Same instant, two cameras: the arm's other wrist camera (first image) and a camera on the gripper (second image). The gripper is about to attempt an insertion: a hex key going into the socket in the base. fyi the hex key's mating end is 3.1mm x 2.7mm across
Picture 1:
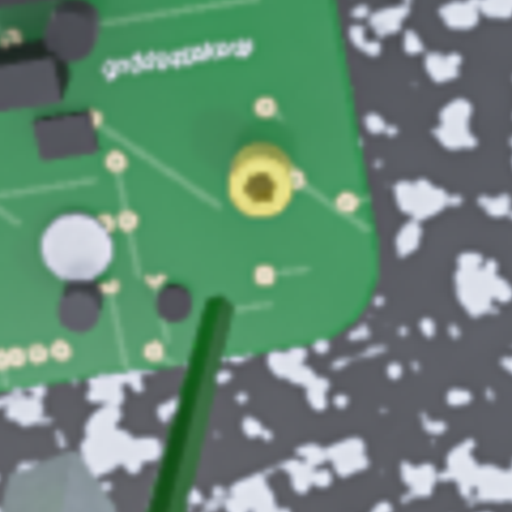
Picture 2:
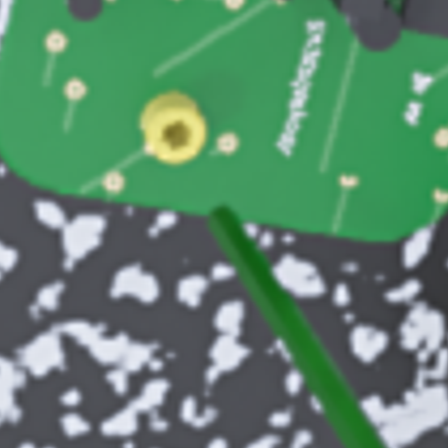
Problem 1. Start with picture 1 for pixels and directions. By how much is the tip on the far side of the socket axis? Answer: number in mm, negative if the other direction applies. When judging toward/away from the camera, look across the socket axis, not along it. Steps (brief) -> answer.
Picture 1: tip at (218, 309), socket at (260, 187)
Picture 2: tip at (220, 217), socket at (176, 135)
Let g be the gap along the axis, d the offset away from picture 1's camera, and s the offset to the right in picture 1
s ≈ -2.9 mm
In picture 1 it looks 11.2 mm out along the axis: 0.34 g + 0.94 d + 0.02 s = 11.2
In picture 2 it looks 9.0 mm out along the axis: 0.38 g - 0.68 d + 0.63 s = 9.0
Solving: g = 30.3 mm, d = 1.0 mm
Answer: 1.0
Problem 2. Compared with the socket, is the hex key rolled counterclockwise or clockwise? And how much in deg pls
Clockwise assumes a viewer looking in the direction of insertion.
Hard to tell from this view: somewhere between 25 degrees clockwise and 10 degrees counterclockwise. I'd look again from closer, or from another side.
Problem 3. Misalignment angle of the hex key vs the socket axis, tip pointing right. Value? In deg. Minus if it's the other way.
2
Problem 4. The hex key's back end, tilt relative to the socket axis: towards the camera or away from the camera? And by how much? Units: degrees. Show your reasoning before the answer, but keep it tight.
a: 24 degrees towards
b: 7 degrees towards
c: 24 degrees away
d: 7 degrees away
Tip at (218, 309)
30 mm back along its center line: (189, 423)
If it were straight, that would be at (199, 465)
The difference has a component of 40.2 px towards the camera
At about 12.0 px/mm, that's 40.2 / 12.0 = 3.4 mm
Its back end leans asin(3.4 / 30) = 7° that way, so its tip points away from the camera
Answer: b
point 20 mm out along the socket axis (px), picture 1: (254, 260)
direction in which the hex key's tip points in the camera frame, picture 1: [0.09, -0.11, 0.99]
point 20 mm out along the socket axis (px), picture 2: (201, 206)
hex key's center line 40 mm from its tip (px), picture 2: (349, 419)
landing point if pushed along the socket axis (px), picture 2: (181, 109)
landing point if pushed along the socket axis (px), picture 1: (232, 194)
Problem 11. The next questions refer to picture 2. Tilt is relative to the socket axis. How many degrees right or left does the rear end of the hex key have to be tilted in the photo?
6° left.
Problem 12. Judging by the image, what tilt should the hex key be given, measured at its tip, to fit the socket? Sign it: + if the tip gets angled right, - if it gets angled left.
6°
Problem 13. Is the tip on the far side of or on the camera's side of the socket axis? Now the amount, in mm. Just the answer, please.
camera's side, 2.7 mm
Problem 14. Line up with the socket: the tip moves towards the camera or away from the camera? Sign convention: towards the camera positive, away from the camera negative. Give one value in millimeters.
-2.7
